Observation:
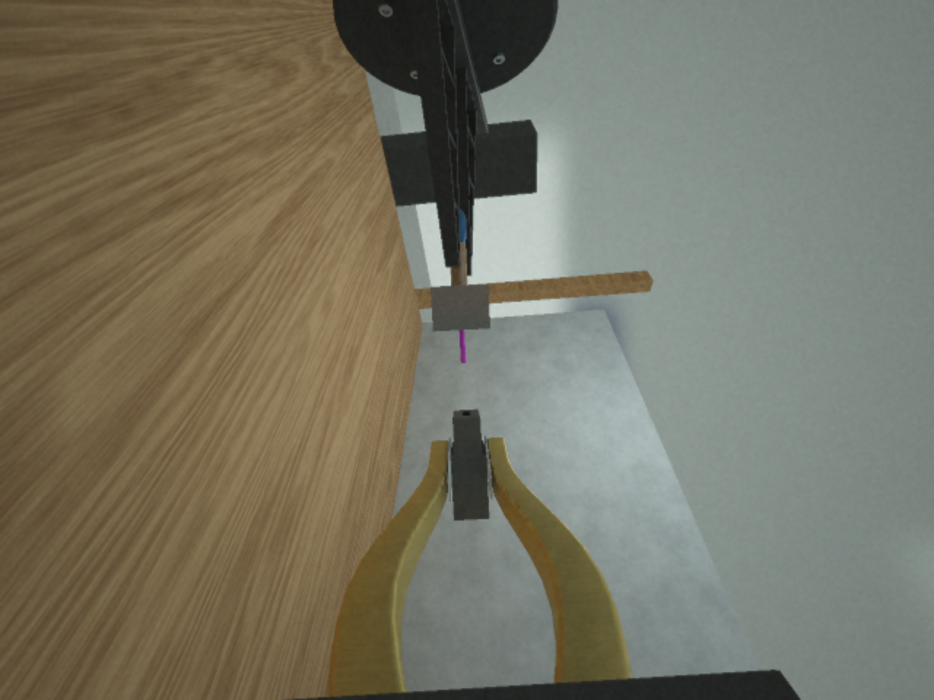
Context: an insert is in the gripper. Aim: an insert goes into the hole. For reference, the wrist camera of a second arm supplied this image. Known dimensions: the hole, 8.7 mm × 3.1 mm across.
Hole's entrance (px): [466, 413]
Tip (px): [463, 362]
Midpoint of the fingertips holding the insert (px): [459, 271]
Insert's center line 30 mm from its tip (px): [459, 287]
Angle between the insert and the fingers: 0°
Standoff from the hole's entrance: 20.6 mm
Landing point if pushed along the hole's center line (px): [466, 413]
